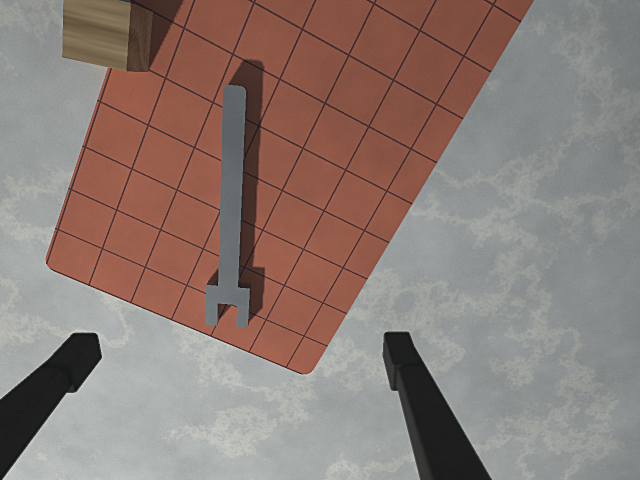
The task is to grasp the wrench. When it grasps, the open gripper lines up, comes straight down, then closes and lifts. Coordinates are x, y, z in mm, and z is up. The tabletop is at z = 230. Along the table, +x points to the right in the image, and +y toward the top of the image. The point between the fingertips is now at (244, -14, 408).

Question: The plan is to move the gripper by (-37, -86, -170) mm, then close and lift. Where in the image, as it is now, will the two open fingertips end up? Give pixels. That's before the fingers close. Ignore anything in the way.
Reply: (177, 315) and (289, 314)

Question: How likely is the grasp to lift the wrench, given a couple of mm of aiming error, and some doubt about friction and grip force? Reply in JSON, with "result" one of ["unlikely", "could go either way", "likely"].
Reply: {"result": "could go either way"}
